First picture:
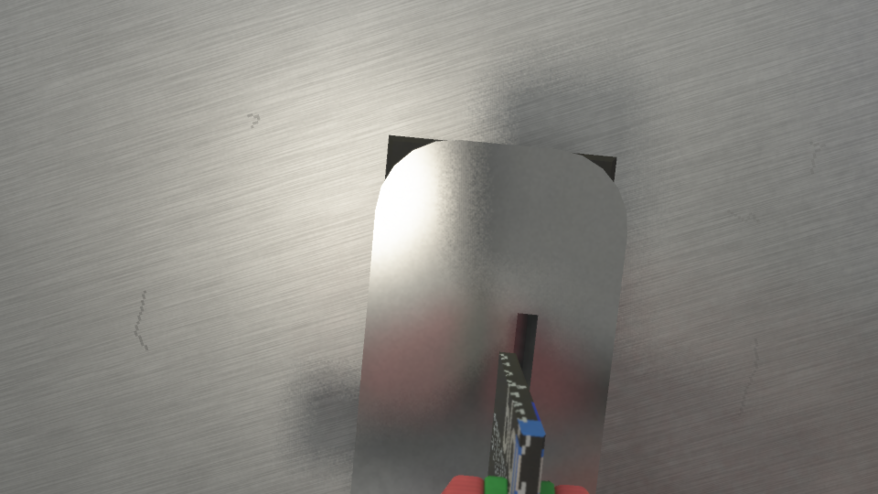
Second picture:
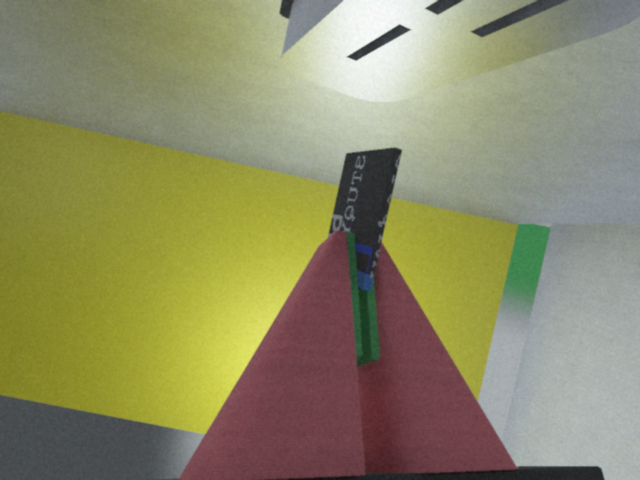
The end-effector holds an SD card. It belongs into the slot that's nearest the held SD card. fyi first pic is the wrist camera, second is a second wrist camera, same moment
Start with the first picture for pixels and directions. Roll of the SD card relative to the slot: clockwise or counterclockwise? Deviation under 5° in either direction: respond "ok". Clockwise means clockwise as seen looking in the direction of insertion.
ok
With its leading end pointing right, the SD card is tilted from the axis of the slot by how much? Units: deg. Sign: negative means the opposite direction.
0
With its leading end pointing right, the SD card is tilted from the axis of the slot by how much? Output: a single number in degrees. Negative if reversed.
0
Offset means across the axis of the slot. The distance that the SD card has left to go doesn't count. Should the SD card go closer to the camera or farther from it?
Farther
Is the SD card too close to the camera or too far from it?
Too close
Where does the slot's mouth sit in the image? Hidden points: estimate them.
(519, 389)
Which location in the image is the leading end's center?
(498, 442)
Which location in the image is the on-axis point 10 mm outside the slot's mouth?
(525, 409)
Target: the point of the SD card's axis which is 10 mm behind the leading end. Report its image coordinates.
(503, 472)
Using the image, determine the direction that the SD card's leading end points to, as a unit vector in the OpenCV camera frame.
[0.03, -0.07, 1.00]
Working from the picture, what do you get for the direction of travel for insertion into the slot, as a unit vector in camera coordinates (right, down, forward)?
[0.02, -0.10, 1.00]
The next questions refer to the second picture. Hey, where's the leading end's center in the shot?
(371, 151)
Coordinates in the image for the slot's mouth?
(375, 44)
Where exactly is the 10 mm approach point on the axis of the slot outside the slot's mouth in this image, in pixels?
(366, 86)
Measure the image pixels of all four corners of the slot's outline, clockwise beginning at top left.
(345, 56), (399, 23), (412, 29), (356, 61)
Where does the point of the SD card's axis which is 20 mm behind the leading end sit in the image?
(353, 231)
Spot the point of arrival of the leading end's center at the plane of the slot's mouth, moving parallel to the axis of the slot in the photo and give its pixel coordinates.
(393, 51)
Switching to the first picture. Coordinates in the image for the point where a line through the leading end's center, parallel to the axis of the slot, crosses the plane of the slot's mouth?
(489, 388)
